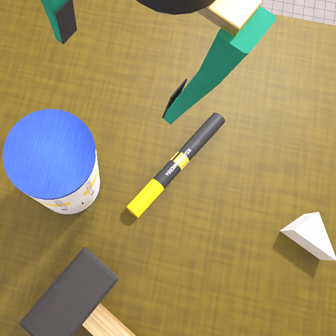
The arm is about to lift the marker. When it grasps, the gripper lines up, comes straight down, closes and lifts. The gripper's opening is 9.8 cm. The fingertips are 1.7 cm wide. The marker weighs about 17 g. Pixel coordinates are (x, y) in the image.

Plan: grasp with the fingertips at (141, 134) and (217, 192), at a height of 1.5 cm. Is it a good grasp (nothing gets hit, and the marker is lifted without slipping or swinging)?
No.
